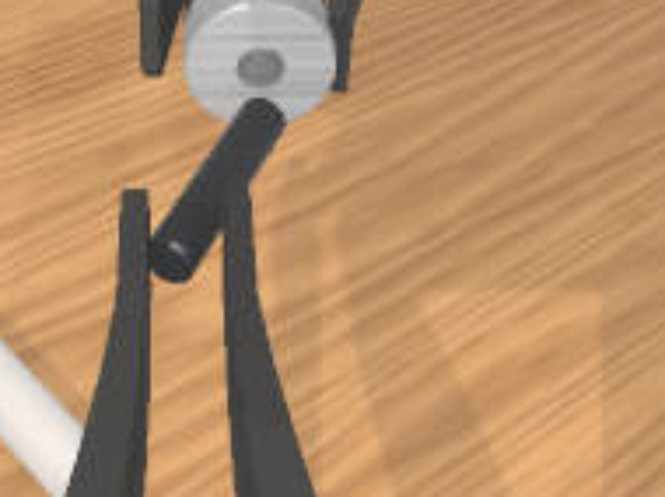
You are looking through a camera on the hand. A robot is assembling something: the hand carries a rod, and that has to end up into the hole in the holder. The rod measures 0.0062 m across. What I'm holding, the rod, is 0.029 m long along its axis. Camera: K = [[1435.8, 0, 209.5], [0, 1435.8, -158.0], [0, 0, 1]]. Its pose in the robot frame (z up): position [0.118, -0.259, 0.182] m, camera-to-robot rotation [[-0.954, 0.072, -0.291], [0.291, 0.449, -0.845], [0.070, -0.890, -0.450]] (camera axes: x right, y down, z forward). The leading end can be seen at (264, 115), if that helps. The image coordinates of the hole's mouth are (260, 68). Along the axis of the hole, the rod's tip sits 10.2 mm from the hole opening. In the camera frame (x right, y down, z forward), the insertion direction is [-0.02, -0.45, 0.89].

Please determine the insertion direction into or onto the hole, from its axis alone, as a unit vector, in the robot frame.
[-0.27, -0.96, 0.00]
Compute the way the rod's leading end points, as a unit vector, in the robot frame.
[-0.65, -0.76, 0.02]
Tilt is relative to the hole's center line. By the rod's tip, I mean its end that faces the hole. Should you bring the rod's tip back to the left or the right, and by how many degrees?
The left, 25°
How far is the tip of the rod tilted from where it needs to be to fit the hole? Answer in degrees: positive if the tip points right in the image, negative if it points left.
+25°
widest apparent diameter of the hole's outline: 48 px
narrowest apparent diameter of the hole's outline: 39 px
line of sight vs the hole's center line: 36 deg
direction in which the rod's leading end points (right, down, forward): [0.40, -0.40, 0.82]
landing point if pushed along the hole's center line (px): (260, 68)
